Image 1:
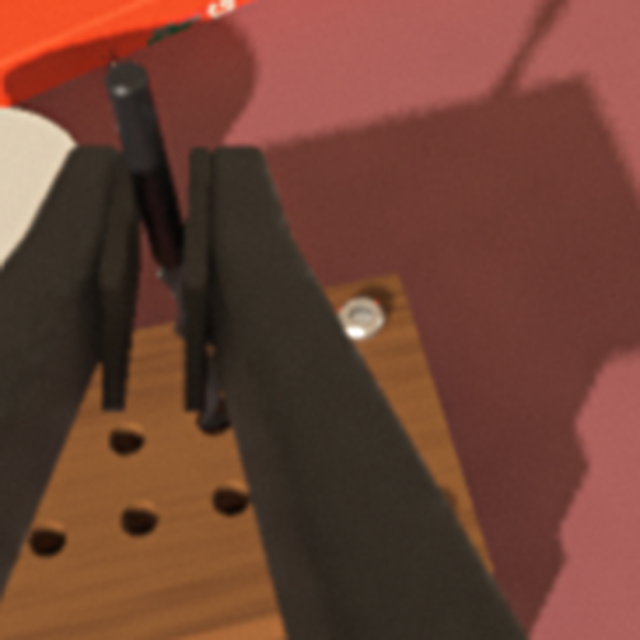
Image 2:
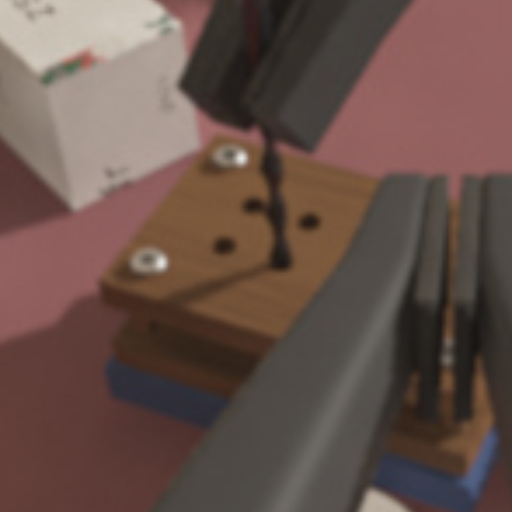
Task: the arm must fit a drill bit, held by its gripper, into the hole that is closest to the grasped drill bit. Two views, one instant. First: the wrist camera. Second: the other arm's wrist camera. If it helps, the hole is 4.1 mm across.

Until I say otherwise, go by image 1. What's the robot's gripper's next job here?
It's lined up and straight, so slide it straight in.

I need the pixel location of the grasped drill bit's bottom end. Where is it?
(214, 419)

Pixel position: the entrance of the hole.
(215, 419)

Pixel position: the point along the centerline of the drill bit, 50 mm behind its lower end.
(132, 103)

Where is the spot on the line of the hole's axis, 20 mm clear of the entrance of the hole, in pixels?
(187, 313)

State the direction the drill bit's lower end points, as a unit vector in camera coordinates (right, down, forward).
[0.14, 0.62, 0.77]

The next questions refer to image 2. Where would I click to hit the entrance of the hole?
(280, 262)

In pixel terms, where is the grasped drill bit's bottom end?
(280, 261)

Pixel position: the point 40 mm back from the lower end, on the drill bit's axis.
(258, 48)

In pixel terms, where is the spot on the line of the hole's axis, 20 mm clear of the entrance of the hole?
(269, 163)

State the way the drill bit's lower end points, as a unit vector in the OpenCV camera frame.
[-0.03, 0.72, 0.69]

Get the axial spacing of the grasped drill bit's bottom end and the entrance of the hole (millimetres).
0.2 mm

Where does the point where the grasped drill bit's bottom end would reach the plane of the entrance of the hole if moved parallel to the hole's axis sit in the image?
(280, 262)

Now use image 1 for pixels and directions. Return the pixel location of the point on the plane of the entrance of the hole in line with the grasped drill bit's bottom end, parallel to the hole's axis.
(214, 420)
